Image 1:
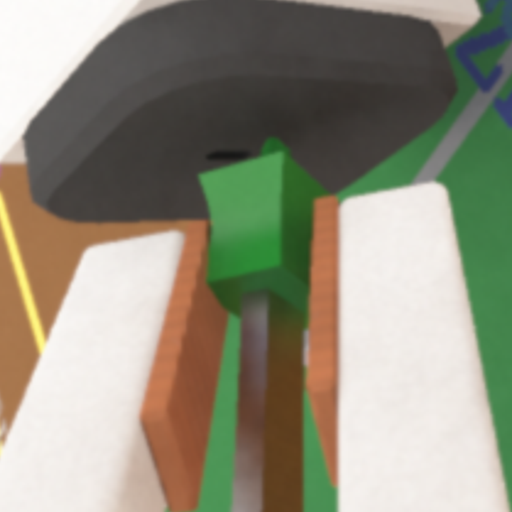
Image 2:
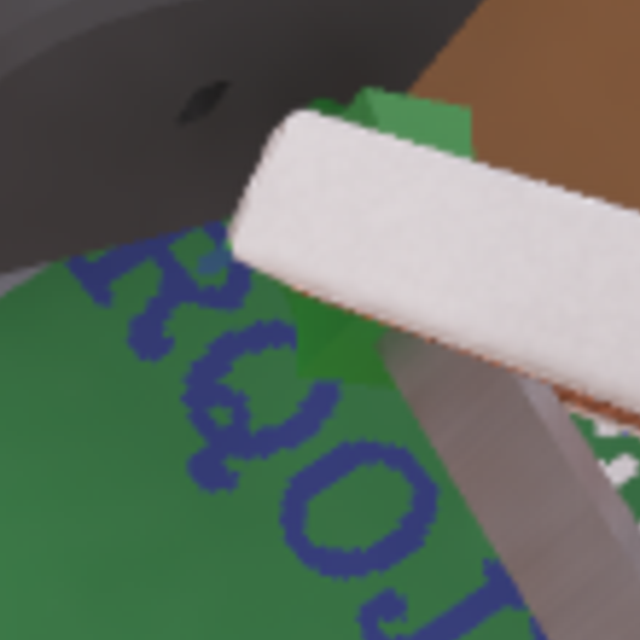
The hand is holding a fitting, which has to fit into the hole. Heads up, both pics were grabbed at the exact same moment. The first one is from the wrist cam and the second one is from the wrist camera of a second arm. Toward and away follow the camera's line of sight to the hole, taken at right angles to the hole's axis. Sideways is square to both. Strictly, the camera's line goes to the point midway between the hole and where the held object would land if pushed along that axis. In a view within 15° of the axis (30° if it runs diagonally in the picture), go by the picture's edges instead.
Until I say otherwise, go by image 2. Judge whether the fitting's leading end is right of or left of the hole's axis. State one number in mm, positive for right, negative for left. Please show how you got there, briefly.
Leading end at (307, 116), hole at (202, 102)
Gap along the axis ≈ 2.4 mm
Pushed straight in, it lands at (295, 87)
Its miss has a component of 92.0 px right
Scale that way ≈ 14.62 px/mm
Offset = 92.0 / 14.62 = 6.3 mm
So: +6.3

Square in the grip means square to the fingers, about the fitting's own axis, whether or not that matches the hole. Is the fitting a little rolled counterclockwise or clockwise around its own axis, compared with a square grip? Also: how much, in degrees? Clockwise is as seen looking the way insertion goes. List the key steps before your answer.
Across its leading end, its midline runs from (290, 135) to (324, 97)
Square in the fingers, that would run from (285, 133) to (329, 99)
So it's rolled about 17° counterclockwise
So: 17 degrees counterclockwise

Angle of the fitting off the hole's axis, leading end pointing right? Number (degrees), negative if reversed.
-7

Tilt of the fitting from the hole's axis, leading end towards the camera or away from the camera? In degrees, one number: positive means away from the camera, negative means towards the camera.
+16

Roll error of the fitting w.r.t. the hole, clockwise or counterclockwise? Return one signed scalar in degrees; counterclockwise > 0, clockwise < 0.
-28

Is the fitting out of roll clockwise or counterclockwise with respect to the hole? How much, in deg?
28 degrees clockwise

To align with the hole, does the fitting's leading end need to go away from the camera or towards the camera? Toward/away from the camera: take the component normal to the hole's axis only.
Towards

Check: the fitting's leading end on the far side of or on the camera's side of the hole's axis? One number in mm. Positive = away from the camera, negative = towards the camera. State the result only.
+4.8
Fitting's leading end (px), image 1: (278, 145)
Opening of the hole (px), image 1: (229, 155)
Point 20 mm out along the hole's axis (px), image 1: (267, 318)
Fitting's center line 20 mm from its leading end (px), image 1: (273, 312)
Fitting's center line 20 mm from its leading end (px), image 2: (431, 318)
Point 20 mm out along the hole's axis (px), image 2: (299, 349)
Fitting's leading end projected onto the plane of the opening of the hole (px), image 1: (273, 126)

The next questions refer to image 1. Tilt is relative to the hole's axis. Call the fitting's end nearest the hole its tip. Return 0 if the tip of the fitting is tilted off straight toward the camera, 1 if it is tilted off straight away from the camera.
1

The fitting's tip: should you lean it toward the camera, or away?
toward
